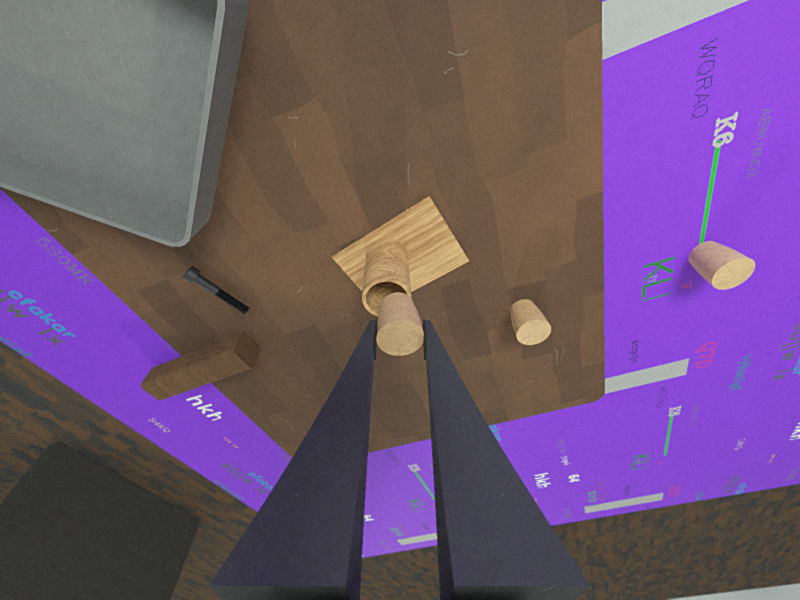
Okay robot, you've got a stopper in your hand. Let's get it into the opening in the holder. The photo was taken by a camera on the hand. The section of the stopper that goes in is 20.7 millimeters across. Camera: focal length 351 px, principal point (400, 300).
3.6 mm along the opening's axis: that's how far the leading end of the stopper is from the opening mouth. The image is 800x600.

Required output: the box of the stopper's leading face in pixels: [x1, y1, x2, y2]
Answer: [380, 292, 413, 318]
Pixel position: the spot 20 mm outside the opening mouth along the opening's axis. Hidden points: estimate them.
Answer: (386, 324)
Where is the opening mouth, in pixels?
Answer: (386, 298)
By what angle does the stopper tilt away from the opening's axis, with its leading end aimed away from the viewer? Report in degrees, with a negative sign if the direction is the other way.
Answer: 1
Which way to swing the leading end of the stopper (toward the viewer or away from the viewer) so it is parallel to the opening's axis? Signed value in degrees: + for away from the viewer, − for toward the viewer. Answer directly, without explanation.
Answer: -1
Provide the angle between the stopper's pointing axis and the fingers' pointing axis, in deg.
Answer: 4°
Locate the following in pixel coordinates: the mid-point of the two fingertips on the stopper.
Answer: (400, 325)
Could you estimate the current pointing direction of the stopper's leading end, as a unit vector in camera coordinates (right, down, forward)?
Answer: [-0.07, -0.60, 0.80]
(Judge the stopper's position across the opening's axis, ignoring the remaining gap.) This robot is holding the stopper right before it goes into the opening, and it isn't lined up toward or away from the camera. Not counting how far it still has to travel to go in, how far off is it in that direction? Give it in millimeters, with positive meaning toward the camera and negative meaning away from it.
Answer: -2.1 mm
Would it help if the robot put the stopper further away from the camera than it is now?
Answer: No
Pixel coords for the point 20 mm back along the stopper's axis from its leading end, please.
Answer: (399, 332)
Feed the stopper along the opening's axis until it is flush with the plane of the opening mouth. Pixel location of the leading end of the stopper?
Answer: (396, 301)
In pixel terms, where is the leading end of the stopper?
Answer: (397, 306)
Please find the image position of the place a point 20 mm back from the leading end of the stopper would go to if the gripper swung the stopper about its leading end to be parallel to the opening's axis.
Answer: (397, 332)
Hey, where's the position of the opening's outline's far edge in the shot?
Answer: (387, 314)
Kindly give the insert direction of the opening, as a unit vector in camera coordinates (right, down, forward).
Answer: [-0.03, -0.61, 0.79]
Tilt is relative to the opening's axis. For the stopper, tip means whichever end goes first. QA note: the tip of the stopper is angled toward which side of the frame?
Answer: Left
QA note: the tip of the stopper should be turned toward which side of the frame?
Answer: Right
